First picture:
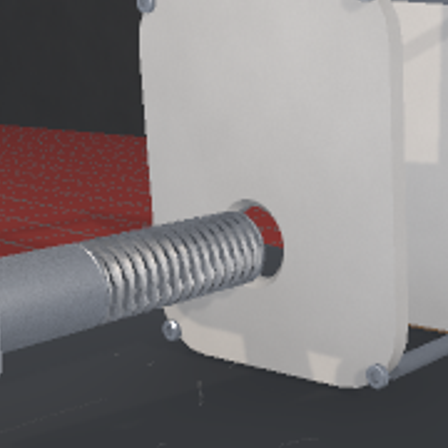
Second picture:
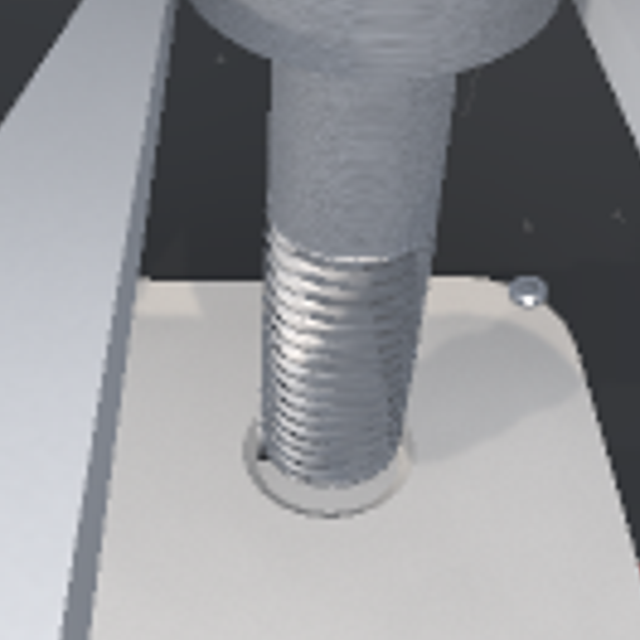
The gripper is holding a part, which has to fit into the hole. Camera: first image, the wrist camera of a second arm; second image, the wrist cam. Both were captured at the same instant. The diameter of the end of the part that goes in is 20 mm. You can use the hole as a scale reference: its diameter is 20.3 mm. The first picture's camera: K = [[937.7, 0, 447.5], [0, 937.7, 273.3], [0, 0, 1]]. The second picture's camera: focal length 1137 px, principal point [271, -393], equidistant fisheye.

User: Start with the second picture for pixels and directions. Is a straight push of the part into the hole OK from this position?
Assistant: Yes. It's lined up and straight, so push it straight in.

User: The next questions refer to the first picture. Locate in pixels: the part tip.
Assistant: [240, 246]

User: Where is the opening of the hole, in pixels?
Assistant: [250, 244]

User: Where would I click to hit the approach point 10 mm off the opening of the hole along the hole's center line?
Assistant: [222, 250]

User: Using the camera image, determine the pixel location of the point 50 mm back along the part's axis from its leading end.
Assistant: [73, 287]

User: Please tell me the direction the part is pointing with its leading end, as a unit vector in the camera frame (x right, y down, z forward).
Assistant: [0.57, -0.20, 0.80]

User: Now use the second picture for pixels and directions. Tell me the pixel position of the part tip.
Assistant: [330, 436]

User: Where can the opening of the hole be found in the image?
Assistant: [329, 449]

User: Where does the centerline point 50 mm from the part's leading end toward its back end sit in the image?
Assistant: [353, 193]

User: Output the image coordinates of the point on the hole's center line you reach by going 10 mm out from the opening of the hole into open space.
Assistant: [332, 412]

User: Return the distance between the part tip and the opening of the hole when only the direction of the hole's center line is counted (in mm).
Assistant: 3.7 mm

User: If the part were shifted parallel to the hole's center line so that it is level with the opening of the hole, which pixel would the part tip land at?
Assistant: [329, 449]

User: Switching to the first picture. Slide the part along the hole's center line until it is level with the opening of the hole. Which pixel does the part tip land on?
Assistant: [250, 244]
